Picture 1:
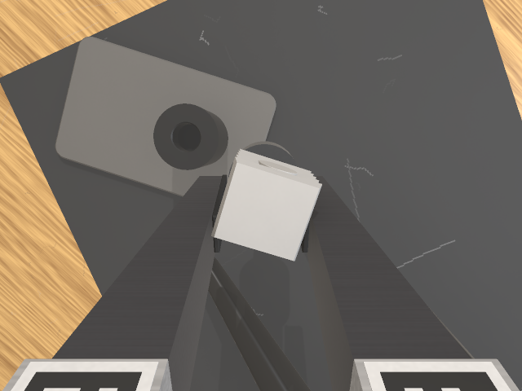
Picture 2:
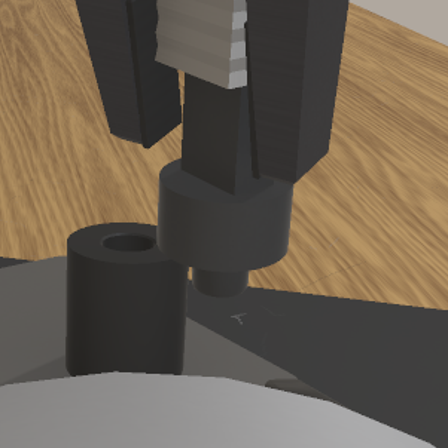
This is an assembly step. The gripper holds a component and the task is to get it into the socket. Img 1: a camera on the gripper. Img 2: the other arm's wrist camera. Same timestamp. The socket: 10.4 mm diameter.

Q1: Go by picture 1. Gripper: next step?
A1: Swing the component's back end 3° left and 5° up in the image, pivoting on its leading end. Shift the component 28.8 mm left and 12.1 mm up in the image. Then push it straight in.
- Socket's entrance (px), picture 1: x=185, y=137
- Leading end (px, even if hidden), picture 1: x=263, y=170
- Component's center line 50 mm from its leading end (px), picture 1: x=265, y=202
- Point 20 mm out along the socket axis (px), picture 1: x=170, y=136
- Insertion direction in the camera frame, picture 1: [0.04, -0.13, 0.99]
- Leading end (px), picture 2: x=219, y=285
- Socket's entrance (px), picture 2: x=128, y=242
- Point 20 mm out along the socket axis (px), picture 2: x=131, y=143
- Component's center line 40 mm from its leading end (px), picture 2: x=233, y=61
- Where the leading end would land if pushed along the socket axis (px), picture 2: x=218, y=295
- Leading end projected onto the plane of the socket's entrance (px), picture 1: x=264, y=170
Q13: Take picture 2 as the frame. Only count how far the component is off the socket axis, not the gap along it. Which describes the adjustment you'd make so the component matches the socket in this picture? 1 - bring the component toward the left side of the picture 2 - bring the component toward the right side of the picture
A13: 1
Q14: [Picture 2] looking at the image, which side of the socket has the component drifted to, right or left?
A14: right
